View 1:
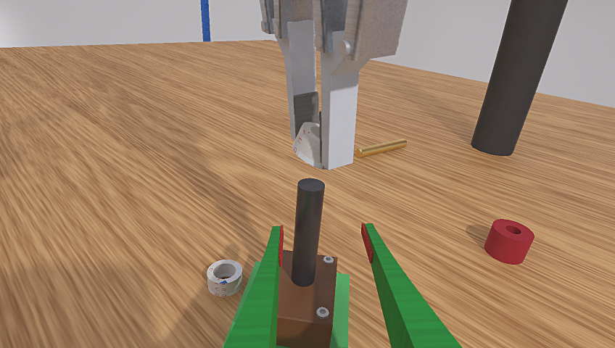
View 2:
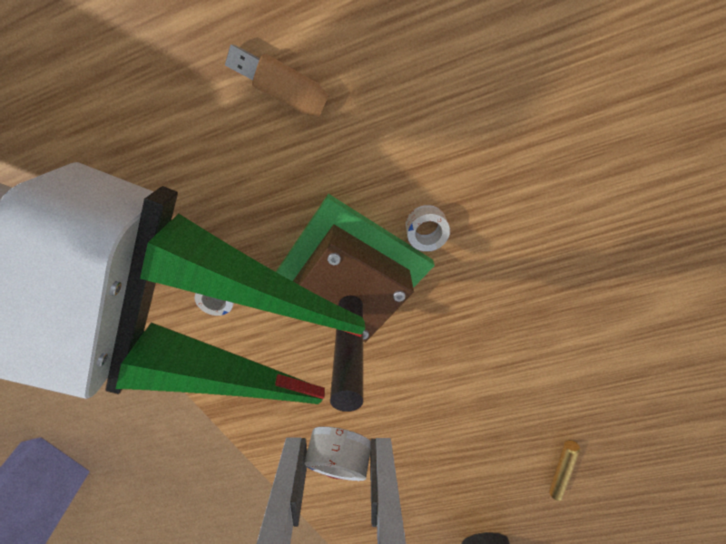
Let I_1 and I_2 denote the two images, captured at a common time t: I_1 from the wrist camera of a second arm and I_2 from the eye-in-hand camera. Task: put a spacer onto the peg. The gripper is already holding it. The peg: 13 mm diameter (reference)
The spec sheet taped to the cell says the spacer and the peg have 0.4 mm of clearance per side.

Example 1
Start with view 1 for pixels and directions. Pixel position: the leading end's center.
(313, 156)

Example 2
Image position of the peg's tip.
(311, 184)

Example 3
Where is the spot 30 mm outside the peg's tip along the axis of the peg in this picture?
(316, 123)

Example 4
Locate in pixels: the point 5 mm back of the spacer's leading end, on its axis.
(318, 146)

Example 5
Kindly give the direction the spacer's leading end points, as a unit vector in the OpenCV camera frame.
[-0.42, 0.78, 0.45]

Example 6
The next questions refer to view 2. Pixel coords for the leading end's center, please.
(342, 436)

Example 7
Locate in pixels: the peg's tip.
(346, 401)

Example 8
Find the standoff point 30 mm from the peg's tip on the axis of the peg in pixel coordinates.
(343, 481)

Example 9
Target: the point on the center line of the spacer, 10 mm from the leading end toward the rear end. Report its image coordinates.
(335, 467)

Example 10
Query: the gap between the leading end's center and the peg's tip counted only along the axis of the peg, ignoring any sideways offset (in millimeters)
15.2

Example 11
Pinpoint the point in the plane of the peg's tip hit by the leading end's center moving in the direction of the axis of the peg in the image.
(344, 400)

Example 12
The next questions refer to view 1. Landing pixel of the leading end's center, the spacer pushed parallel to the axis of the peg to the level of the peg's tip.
(311, 185)

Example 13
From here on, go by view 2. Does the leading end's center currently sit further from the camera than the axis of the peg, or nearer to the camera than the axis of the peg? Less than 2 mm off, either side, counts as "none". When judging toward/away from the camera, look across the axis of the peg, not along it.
none

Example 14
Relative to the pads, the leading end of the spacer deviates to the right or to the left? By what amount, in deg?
11 degrees right

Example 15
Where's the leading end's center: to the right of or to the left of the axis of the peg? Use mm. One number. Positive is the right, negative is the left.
-1.0

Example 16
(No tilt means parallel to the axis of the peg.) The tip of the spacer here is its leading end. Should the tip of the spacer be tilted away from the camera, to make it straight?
Yes

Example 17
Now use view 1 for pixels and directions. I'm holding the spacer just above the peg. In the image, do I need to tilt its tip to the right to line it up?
Yes

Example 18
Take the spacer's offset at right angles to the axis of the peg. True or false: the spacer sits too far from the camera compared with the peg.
False

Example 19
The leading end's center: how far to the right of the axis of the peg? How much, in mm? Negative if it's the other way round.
-0.1
